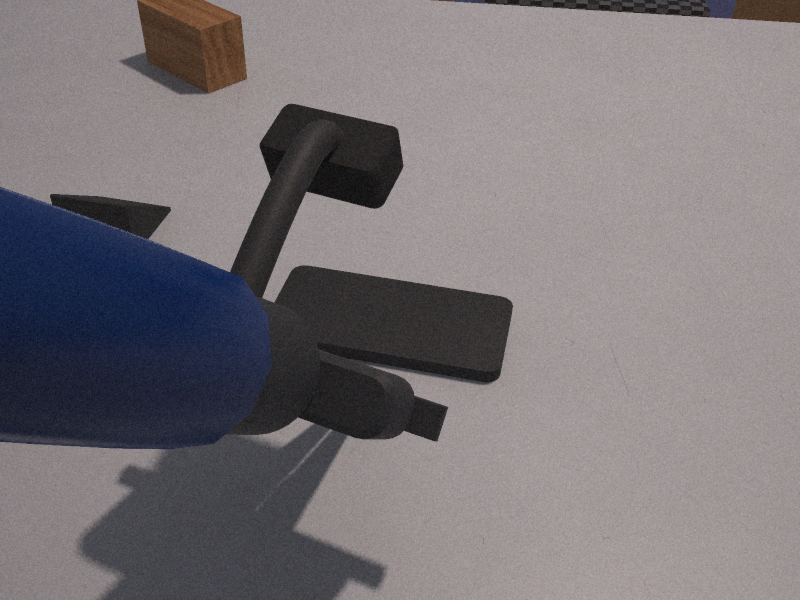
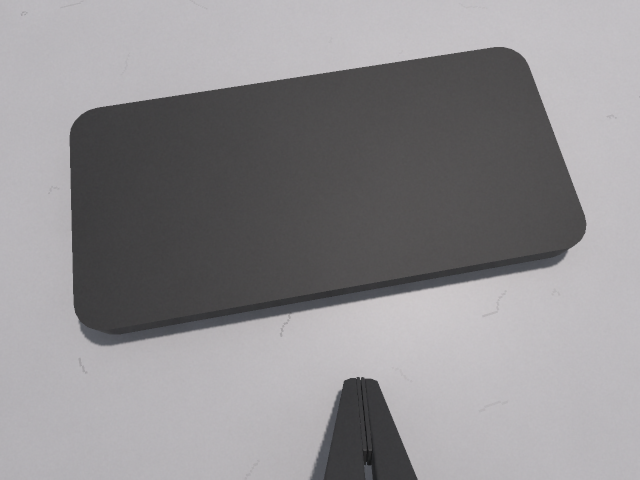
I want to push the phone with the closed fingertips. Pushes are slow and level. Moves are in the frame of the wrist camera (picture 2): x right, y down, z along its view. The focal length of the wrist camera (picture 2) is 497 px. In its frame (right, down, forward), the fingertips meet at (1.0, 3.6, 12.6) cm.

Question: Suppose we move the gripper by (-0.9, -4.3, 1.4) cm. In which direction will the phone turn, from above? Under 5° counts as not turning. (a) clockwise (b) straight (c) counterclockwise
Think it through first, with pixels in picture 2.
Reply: The push goes from (360, 384) to (324, 217).
In picture 2, it goes mostly up.
The center of mass is at (319, 181).
The push's line passes through the center of mass.
Pushing up, through the center of mass, slides it with almost no turn.
Answer: b

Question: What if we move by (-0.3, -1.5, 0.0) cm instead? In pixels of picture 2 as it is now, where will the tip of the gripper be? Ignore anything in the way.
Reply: (348, 325)

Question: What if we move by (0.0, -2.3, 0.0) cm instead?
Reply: (360, 293)
